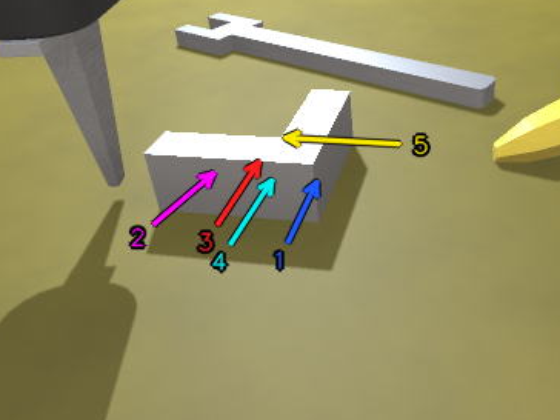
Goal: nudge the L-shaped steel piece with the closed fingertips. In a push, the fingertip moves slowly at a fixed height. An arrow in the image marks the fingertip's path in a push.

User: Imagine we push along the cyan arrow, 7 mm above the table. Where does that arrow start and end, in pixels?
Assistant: From (230, 243) to (271, 180)

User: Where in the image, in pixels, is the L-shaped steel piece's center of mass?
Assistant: (274, 160)

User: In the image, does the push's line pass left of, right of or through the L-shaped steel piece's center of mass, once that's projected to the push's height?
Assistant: Through it

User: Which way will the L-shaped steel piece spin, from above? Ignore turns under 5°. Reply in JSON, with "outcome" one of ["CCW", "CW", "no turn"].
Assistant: {"outcome": "no turn"}
